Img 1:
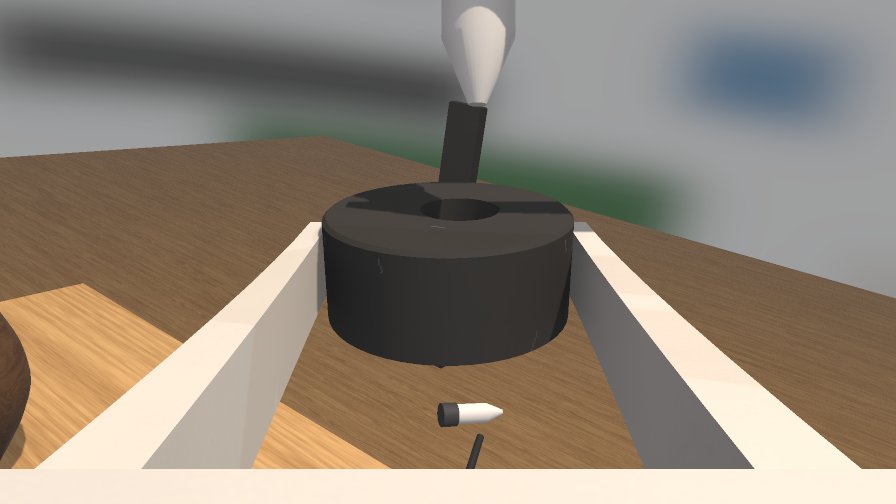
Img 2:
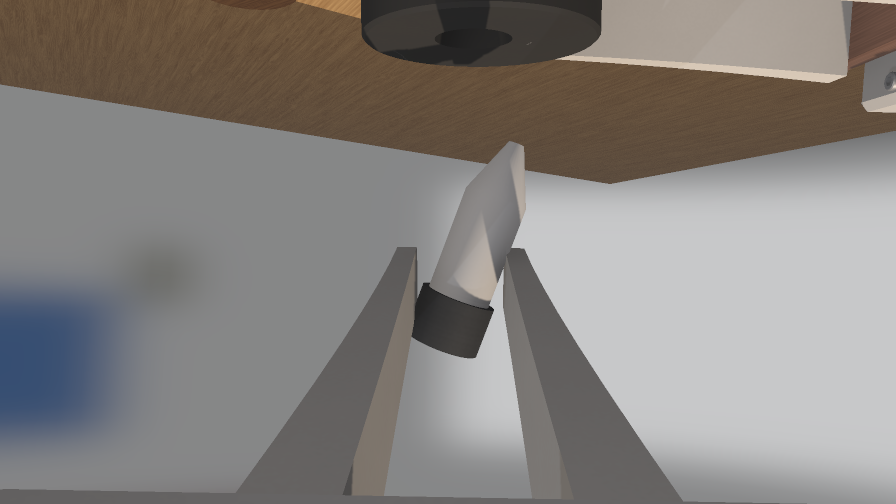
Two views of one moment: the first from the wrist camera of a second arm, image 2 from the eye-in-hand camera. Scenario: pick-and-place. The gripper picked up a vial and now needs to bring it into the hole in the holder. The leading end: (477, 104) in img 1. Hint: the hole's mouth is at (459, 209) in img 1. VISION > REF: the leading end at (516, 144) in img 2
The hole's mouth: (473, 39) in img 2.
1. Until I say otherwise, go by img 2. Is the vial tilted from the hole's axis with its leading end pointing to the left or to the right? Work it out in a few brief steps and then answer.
Leading end at (516, 144)
50 mm back along its center line: (445, 330)
If it were straight, that would be at (514, 343)
The difference has a component of 68.7 px to the left
At about 3.94 px/mm, that's 68.7 / 3.94 = 17.4 mm
Its tail end leans asin(17.4 / 50) = 20° that way, so its leading end points to the right
Answer: right

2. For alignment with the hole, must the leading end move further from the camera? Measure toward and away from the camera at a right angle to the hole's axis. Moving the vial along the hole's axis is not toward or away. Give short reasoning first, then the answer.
Img 2: leading end at (516, 144), hole at (473, 39)
Img 1: leading end at (477, 104), hole at (459, 209)
Let g be the gap along the axis, d the offset away from img 2's camera, and s the offset to the right in img 2
s ≈ 11.0 mm
In img 2 it looks 24.9 mm out along the axis: 0.97 g + 0.25 d - 0.01 s = 24.9
In img 1 it looks 3.8 mm across the axis (right is positive): -1.0 d + 0.01 s = 3.8
Solving: g = 26.7 mm, d = -3.7 mm
Answer: yes

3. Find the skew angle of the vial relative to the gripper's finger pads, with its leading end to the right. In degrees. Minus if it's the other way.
+20
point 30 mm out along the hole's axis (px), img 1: (459, 83)
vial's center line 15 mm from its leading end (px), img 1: (478, 35)
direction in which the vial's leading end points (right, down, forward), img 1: [-0.01, 1.00, -0.01]
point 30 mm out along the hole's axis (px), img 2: (472, 158)
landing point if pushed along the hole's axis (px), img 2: (517, 34)
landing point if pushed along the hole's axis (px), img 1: (476, 222)
